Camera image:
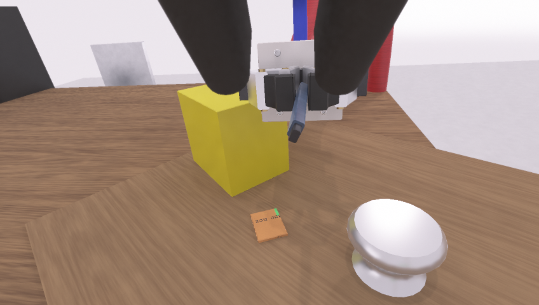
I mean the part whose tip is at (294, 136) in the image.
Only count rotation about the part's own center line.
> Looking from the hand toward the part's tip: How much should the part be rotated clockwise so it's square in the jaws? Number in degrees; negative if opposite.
+25
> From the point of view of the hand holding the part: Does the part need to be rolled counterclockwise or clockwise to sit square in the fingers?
clockwise
